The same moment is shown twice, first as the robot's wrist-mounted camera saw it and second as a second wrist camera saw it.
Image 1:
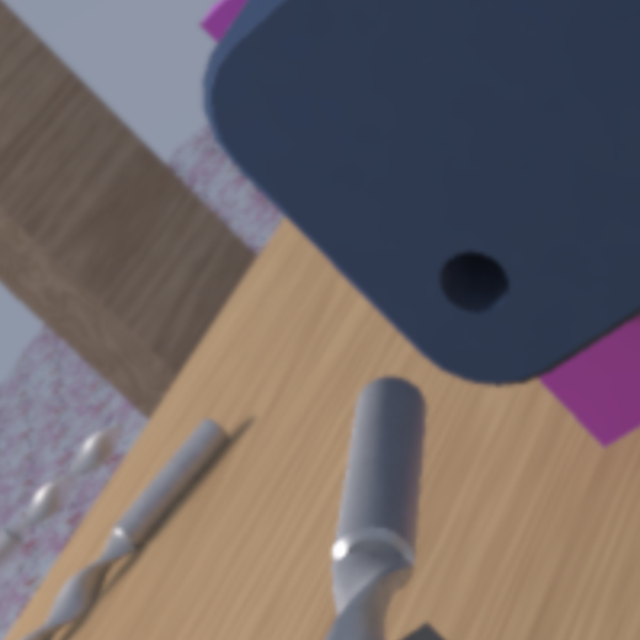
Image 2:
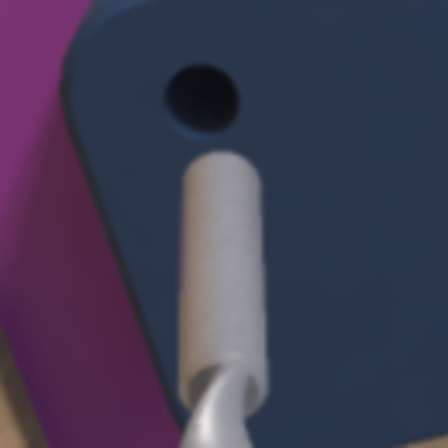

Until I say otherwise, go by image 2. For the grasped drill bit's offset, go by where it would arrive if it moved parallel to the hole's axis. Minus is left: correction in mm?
-3.5 mm
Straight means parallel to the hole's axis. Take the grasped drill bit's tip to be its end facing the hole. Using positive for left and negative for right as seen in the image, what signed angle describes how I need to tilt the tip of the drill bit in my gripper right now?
-8°
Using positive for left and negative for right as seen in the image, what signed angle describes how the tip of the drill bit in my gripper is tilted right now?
8°
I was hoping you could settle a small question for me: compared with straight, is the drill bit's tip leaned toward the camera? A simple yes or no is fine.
Yes
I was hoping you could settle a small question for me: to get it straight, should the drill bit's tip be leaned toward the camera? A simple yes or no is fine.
No
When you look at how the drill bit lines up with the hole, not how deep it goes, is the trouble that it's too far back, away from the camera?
No
